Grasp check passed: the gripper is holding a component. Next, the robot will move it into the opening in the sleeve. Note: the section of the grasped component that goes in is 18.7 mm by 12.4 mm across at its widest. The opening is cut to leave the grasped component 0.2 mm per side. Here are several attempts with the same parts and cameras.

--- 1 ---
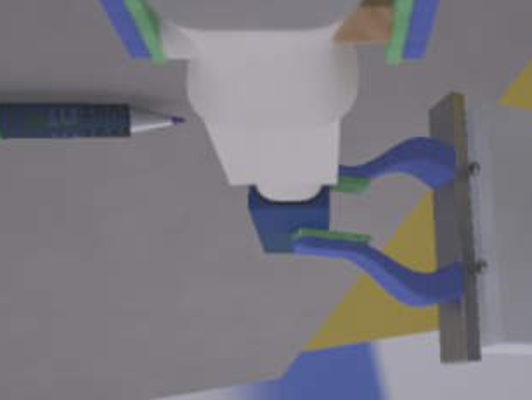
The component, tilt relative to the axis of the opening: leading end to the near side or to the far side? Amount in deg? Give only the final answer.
0.0°
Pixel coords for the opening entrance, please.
(289, 180)
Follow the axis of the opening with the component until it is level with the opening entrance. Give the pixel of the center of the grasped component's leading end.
(289, 180)
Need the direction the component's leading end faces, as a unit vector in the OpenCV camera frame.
[-0.01, 0.26, 0.96]
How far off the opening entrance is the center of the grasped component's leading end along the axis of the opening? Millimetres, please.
0 mm

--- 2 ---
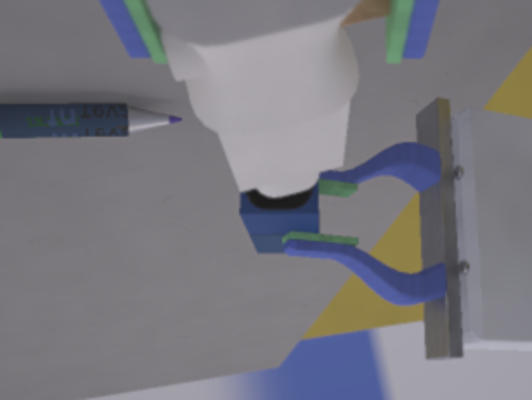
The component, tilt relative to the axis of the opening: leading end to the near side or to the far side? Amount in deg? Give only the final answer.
0.6° to the far side
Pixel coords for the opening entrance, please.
(279, 187)
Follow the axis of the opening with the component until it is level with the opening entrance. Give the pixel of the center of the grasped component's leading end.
(288, 184)
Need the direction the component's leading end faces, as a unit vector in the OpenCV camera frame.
[-0.02, 0.24, 0.97]
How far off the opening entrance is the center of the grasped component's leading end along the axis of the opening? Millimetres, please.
9 mm

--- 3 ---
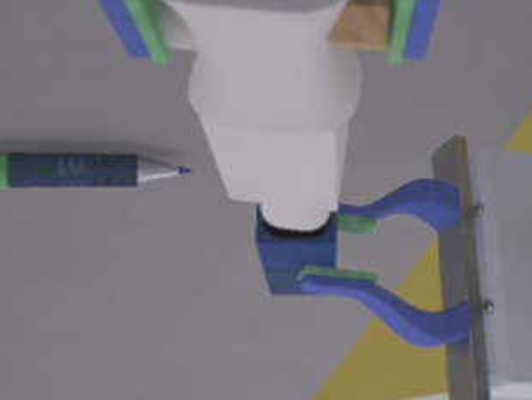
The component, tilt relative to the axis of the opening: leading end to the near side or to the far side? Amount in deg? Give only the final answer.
1.8° to the near side
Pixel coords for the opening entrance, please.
(296, 216)
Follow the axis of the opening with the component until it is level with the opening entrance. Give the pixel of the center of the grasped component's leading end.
(296, 216)
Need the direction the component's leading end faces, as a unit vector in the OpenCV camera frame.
[0.02, 0.38, 0.92]
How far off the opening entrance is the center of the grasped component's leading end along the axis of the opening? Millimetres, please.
5 mm

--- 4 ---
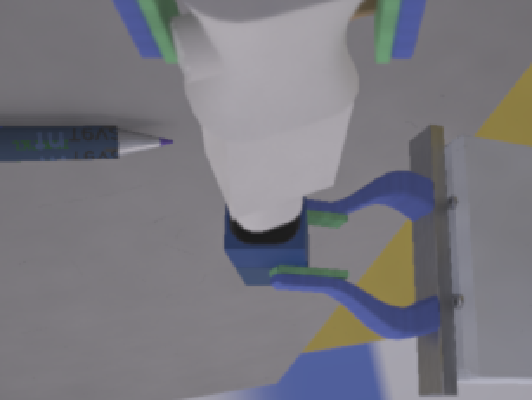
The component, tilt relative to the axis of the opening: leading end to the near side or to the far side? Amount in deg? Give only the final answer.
5.1° to the near side
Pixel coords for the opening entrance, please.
(264, 221)
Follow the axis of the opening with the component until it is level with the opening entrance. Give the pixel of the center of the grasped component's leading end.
(270, 214)
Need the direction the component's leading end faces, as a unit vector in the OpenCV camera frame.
[-0.10, 0.38, 0.92]
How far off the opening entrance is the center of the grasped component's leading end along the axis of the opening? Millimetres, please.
6 mm

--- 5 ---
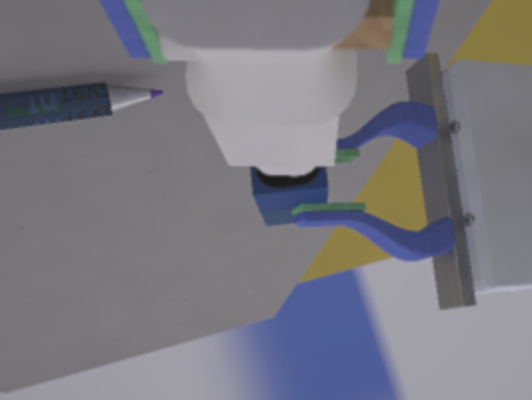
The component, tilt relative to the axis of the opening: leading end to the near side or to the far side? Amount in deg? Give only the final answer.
0.0°
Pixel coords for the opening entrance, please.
(287, 164)
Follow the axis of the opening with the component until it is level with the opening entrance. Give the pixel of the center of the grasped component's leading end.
(288, 165)
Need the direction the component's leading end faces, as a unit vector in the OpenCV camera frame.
[-0.02, 0.16, 0.99]
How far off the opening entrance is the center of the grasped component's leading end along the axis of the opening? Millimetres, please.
11 mm

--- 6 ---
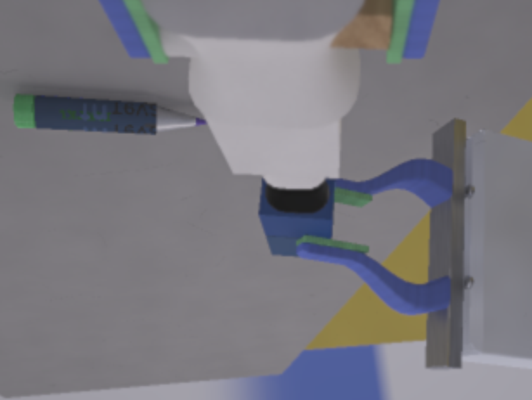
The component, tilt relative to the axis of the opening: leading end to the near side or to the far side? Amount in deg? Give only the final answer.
2.8° to the far side
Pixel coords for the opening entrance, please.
(297, 192)
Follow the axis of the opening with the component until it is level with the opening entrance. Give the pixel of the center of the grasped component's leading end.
(297, 191)
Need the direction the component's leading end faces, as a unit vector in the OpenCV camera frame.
[0.01, 0.21, 0.98]
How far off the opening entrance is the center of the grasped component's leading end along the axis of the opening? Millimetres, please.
19 mm

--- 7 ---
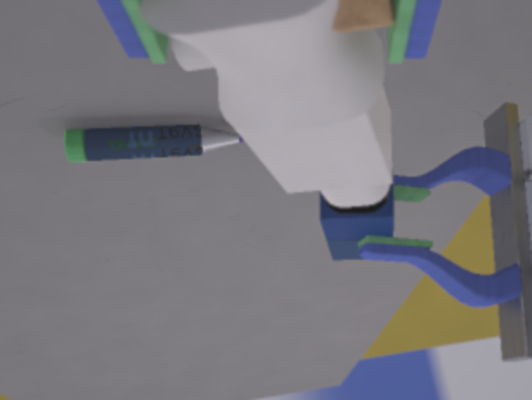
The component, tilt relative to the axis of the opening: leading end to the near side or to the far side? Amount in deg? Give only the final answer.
2.1° to the near side
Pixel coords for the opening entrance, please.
(356, 192)
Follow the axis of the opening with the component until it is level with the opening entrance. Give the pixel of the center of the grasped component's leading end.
(359, 207)
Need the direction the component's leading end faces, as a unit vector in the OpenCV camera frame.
[0.23, 0.29, 0.93]
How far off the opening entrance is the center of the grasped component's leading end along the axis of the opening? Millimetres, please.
18 mm

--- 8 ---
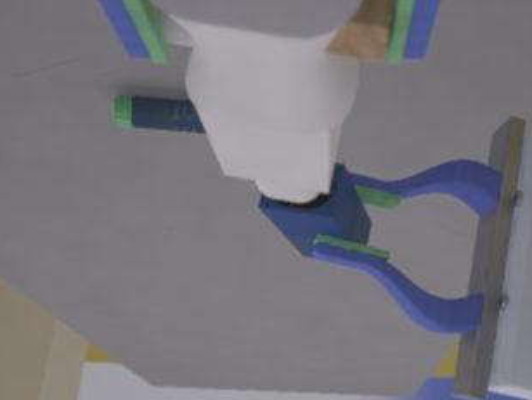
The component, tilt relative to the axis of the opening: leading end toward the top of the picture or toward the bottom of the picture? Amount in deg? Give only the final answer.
2.8° up
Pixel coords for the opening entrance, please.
(300, 185)
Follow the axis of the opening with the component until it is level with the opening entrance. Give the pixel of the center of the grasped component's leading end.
(295, 189)
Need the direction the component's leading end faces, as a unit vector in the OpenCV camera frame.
[-0.01, 0.26, 0.96]
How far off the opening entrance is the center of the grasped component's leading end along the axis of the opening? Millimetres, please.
7 mm
